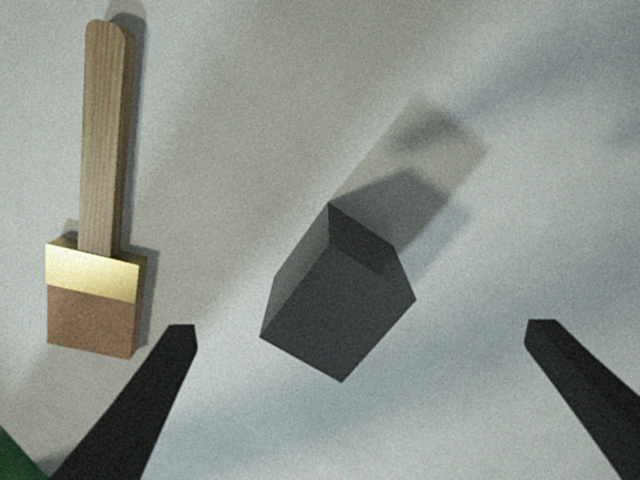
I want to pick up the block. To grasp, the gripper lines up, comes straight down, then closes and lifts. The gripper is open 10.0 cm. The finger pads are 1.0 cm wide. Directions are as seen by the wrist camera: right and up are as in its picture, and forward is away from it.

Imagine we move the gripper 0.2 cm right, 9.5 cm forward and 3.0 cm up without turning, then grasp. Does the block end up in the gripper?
No.

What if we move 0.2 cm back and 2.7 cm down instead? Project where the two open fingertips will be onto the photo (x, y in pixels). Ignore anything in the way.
(194, 425) and (529, 421)

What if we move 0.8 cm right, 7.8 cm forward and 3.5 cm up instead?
(261, 228) and (460, 224)
